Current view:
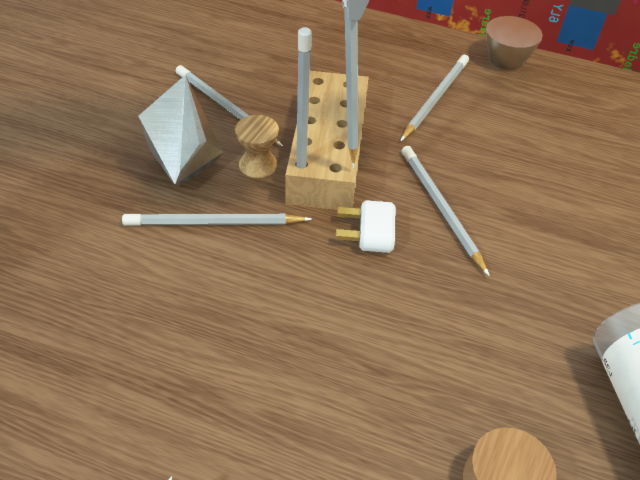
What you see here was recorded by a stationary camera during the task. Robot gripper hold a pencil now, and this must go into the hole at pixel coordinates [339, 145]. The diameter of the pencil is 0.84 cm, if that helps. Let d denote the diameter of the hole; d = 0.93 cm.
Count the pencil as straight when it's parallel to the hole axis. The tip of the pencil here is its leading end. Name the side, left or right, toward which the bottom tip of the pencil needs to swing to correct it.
left
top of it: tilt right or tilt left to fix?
right
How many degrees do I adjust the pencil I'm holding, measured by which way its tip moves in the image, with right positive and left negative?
-5°
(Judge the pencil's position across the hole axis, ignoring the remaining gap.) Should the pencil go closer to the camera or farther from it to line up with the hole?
Farther
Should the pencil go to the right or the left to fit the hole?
It should go to the left.
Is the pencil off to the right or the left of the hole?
It's off to the right.
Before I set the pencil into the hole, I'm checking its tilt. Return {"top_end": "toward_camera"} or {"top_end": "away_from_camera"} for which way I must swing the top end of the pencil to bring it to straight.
{"top_end": "toward_camera"}
